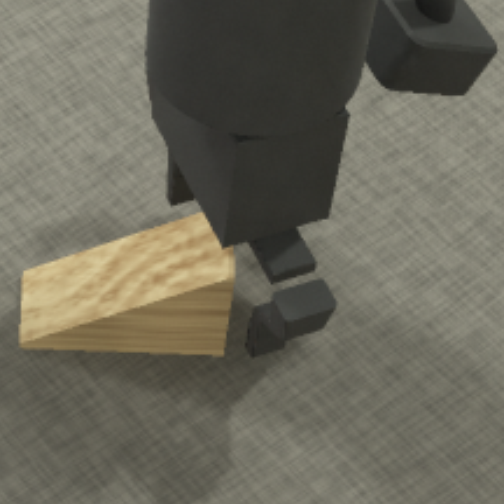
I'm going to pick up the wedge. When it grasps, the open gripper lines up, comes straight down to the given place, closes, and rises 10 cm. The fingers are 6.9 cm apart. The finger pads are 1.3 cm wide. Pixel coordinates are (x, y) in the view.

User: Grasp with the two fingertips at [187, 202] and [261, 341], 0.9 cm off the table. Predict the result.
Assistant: It slips out as the fingers close.
